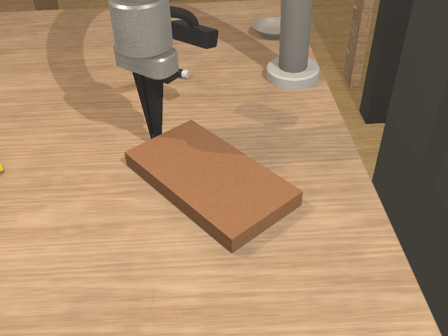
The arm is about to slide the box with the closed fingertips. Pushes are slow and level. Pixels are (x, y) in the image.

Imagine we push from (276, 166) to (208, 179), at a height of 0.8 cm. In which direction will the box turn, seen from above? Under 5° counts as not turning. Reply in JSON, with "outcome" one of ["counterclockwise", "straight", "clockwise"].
{"outcome": "straight"}
